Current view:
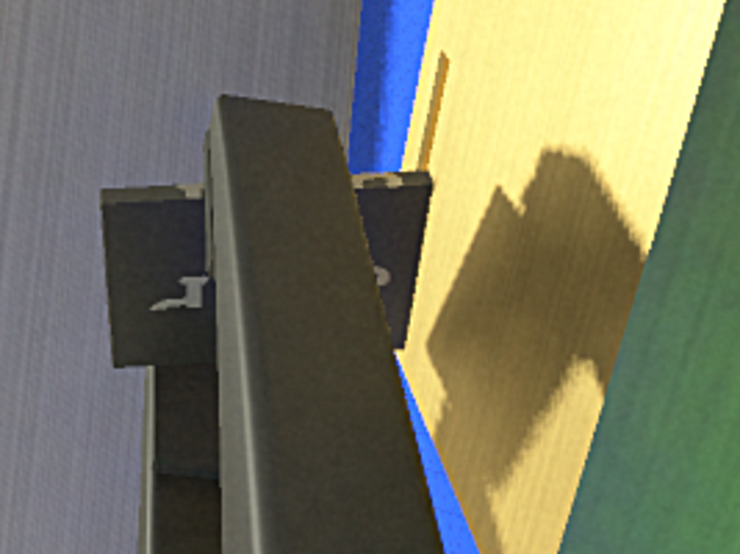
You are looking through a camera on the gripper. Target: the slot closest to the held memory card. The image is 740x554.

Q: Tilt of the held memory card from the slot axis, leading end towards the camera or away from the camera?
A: towards
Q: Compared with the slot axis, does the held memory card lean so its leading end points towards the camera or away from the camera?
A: towards
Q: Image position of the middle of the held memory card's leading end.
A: [417, 265]
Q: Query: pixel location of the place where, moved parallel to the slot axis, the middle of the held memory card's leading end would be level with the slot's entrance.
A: [451, 267]
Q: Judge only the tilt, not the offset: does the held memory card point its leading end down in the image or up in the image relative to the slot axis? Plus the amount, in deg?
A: 7.3 degrees up
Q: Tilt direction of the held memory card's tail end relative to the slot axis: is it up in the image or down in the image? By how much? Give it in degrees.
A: 7.3 degrees down
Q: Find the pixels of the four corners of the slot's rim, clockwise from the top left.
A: [440, 54], [448, 63], [404, 272], [398, 259]
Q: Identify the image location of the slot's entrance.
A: [422, 166]
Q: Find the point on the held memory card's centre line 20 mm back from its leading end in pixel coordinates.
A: [223, 277]
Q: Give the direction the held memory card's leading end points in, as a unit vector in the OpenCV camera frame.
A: [1.00, -0.06, 0.03]
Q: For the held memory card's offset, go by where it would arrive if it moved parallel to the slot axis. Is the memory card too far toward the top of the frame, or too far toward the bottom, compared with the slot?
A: Too far toward the bottom
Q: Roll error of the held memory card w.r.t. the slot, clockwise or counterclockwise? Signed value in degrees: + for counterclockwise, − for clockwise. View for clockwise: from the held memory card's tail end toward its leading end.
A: -18.1
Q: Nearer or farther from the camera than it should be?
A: nearer
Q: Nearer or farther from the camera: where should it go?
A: farther
